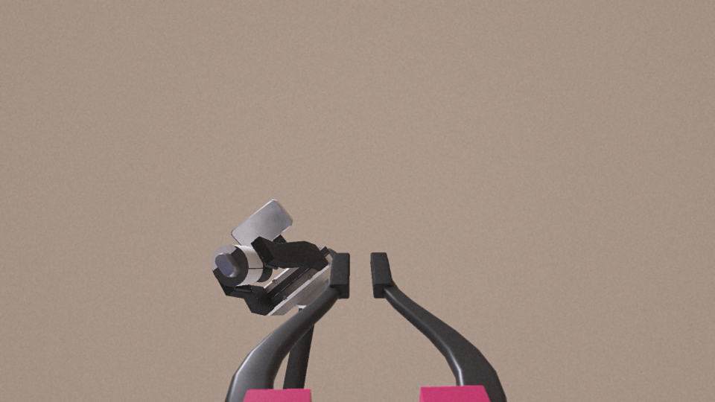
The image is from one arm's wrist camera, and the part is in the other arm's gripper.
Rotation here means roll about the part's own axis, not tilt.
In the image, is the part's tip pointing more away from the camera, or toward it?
toward
